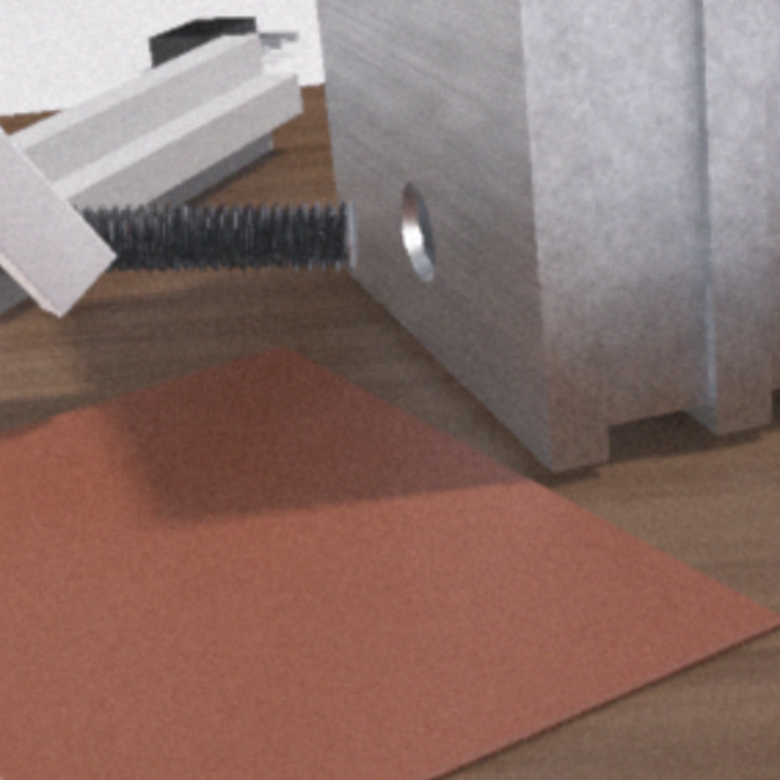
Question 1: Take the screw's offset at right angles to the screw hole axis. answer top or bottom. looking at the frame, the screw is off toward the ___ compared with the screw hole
top
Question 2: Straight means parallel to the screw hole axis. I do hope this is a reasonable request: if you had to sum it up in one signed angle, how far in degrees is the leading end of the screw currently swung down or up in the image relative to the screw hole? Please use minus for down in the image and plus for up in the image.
-10.2°
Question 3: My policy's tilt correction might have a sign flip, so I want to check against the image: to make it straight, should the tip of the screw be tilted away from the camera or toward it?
The tip should be tilted away from the camera.
